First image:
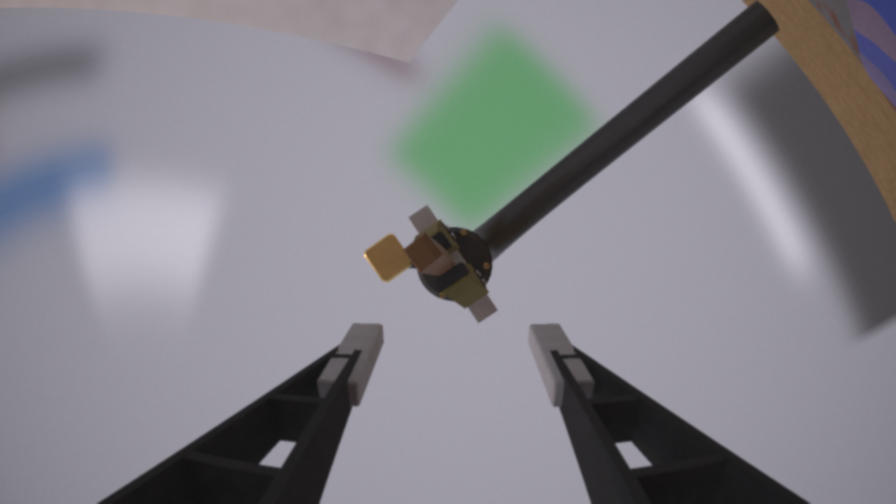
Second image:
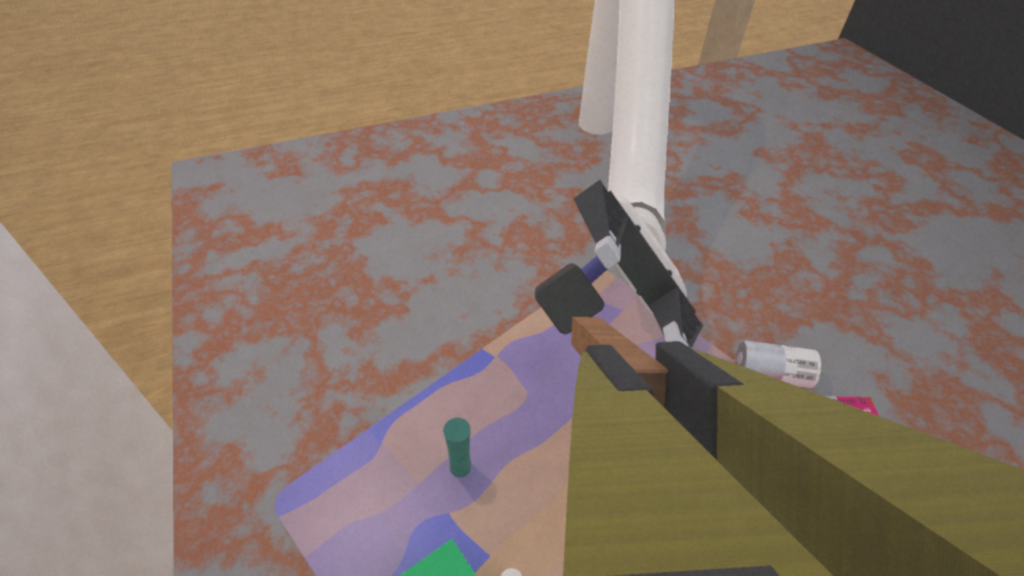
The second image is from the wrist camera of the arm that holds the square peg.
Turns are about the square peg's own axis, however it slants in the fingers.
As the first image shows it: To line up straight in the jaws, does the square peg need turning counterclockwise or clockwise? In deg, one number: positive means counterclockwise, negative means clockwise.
-5

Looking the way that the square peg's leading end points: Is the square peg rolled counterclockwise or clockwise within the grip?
clockwise

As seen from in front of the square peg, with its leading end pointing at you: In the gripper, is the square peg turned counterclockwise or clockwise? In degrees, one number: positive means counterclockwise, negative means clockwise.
5
